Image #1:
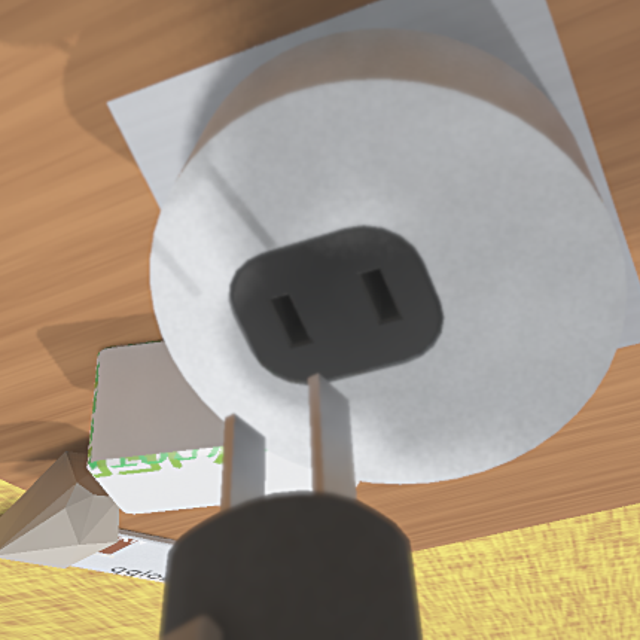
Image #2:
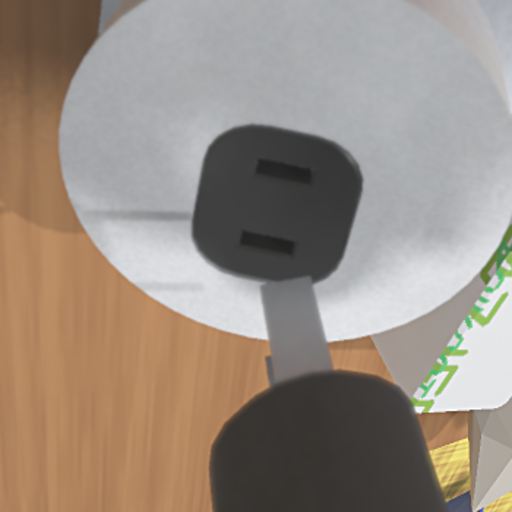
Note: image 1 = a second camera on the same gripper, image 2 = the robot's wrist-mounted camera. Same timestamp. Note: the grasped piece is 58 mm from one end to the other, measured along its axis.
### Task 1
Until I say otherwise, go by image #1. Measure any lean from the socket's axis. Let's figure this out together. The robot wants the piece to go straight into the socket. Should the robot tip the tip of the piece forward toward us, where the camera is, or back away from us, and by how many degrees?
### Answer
Back away from us, 13 degrees.
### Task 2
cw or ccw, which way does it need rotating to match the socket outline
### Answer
cw
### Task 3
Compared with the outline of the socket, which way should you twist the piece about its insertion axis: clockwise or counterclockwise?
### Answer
Twist it clockwise.
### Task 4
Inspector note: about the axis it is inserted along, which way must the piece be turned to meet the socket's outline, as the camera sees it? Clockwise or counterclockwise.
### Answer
clockwise
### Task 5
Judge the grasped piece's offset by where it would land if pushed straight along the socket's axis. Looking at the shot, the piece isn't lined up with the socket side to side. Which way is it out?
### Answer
Left
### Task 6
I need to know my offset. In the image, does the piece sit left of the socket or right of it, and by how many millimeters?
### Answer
Left of it, 4.0 mm
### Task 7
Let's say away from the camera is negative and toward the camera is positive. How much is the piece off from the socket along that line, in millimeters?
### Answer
-7.4 mm
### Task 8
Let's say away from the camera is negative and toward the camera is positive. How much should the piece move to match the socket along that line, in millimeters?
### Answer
+7.4 mm
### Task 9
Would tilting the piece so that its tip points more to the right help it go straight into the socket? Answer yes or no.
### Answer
yes
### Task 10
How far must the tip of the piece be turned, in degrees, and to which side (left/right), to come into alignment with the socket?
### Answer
10 degrees, right
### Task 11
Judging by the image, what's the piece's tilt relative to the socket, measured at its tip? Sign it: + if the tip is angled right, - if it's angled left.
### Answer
-10°
